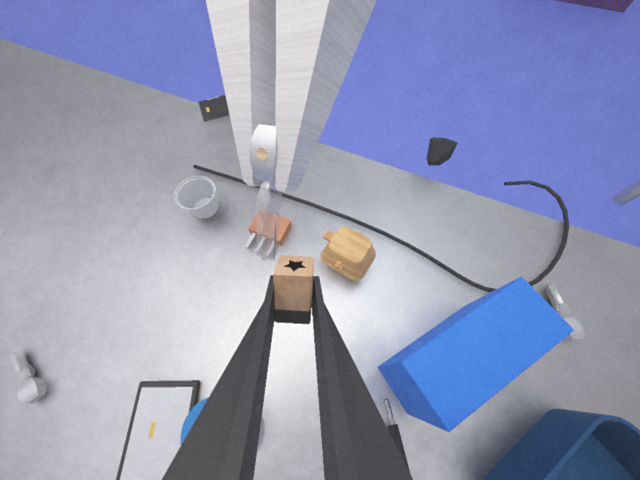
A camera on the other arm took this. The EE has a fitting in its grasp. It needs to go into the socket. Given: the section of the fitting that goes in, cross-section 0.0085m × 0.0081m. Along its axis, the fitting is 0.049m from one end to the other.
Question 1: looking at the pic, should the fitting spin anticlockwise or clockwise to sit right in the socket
anticlockwise
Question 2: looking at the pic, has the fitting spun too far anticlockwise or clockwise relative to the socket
clockwise
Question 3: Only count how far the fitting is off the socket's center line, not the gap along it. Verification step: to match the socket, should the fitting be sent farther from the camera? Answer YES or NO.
NO
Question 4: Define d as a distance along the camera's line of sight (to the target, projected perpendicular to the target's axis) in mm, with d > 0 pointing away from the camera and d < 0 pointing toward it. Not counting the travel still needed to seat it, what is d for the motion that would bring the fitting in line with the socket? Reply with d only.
-3
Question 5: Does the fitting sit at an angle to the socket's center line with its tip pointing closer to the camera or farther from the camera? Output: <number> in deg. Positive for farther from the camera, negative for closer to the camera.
-2
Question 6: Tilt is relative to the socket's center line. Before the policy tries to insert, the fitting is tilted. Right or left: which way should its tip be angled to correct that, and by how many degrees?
Right, 4 degrees
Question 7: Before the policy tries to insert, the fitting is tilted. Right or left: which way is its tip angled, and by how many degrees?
Left, 4 degrees
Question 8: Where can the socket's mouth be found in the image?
(295, 265)
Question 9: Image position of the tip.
(267, 256)
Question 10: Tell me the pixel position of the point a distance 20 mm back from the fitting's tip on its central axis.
(269, 209)
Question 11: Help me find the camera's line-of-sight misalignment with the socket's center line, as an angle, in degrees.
59
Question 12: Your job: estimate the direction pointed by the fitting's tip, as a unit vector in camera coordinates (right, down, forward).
[-0.12, 0.92, 0.39]
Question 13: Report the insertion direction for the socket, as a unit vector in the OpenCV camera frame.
[-0.05, 0.90, 0.43]
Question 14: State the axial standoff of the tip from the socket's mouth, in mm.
3
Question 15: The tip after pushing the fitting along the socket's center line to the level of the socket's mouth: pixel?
(267, 262)
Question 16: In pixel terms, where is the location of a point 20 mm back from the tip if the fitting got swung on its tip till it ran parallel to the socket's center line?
(265, 209)
